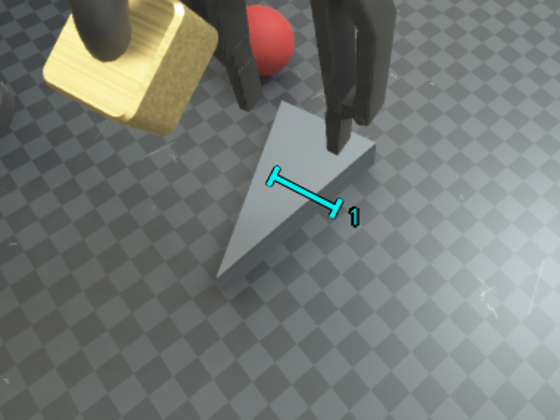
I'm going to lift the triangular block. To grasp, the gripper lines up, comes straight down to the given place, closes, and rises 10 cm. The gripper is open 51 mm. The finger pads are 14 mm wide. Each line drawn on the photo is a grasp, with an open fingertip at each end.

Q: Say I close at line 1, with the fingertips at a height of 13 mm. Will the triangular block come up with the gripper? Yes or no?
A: No
